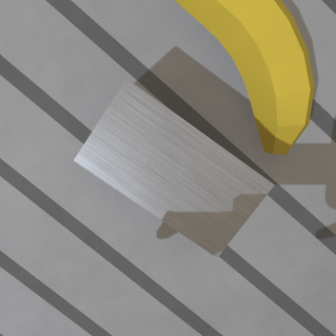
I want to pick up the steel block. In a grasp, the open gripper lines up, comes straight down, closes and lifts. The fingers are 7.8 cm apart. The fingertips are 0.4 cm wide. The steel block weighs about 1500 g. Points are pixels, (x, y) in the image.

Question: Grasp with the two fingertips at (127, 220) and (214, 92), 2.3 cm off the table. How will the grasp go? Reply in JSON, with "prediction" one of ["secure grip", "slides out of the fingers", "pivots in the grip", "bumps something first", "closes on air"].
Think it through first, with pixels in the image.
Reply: Way in: clear.
The fingers overlap it by 3.7 cm from their tips.
Width at the pads: 4.0 cm
Once gripped, the pads press on it head-on.
Weight: about 1500 g
Center of mass: (168, 165), 0.1 cm horizontally from the middle of where it's gripped
The pads can hold that.
Answer: {"prediction": "secure grip"}
